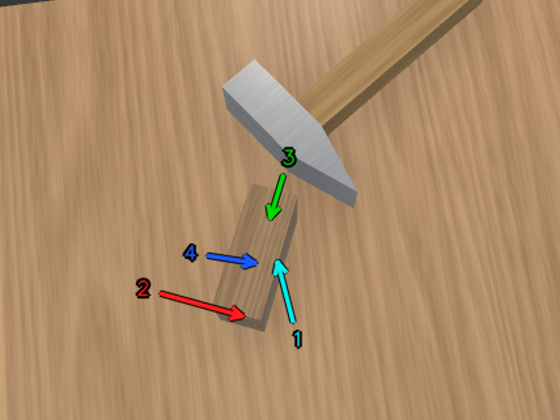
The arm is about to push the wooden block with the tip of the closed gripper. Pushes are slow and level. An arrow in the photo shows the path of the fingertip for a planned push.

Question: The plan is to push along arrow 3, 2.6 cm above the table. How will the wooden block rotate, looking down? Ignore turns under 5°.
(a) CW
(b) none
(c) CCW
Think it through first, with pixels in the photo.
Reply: The push goes from [283, 175] to [270, 217].
In the photo, it goes mostly down.
The center of mass is at [257, 259].
The push's line passes through the center of mass.
Pushing down, through the center of mass, slides it with almost no turn.
Answer: b
